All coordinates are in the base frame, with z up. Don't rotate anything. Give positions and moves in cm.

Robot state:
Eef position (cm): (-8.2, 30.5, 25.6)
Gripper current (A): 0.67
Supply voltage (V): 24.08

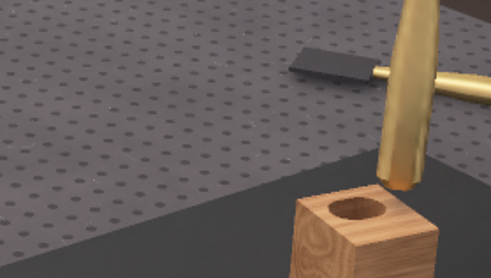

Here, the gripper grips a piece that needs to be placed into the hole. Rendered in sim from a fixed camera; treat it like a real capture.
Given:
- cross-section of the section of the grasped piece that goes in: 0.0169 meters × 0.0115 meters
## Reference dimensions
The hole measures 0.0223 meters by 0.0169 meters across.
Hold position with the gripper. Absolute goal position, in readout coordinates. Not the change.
(-8.2, 30.5, 25.6)
